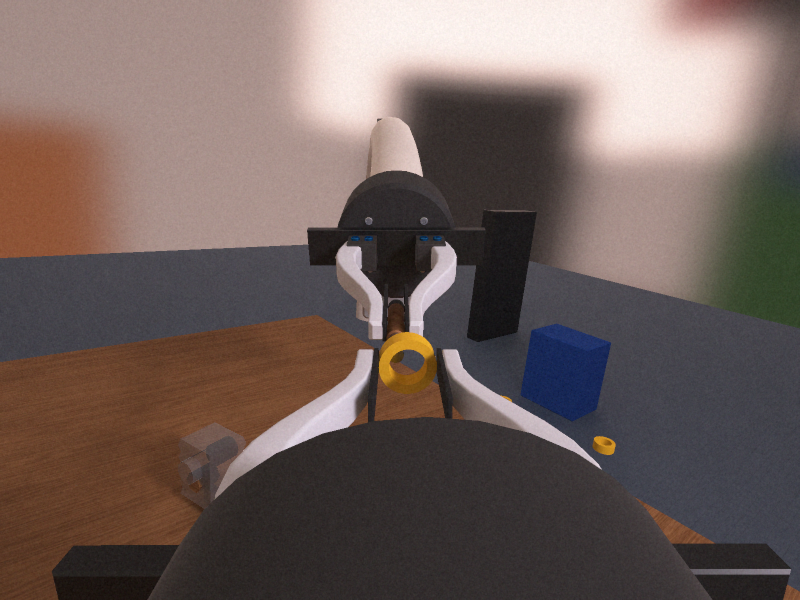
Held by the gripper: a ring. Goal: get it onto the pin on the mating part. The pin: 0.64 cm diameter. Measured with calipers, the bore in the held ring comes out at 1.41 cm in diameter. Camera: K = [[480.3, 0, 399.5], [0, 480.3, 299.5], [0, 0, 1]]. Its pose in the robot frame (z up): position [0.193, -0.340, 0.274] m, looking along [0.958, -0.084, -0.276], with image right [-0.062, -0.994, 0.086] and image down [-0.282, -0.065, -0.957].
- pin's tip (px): (395,355)
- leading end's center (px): (406,358)
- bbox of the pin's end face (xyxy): [387, 347, 403, 362]
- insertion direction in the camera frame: [0.00, -0.26, 0.96]
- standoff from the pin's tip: 2.7 mm
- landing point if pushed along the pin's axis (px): (406,355)
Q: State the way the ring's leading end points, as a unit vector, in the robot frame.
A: [1.00, -0.02, -0.01]
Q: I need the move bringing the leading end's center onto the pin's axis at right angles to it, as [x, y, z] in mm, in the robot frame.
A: [0.2, 4.2, -0.3]
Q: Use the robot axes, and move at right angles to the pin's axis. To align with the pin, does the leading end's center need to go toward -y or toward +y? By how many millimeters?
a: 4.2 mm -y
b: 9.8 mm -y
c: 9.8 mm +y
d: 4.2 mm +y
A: d
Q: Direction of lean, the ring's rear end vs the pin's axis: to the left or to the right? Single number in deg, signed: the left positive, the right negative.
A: -2
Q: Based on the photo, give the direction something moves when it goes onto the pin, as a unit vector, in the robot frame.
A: [1.00, -0.06, -0.01]
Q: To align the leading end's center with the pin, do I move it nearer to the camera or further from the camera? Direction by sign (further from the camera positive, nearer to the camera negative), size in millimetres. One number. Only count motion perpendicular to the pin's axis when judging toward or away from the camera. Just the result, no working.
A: -0.2
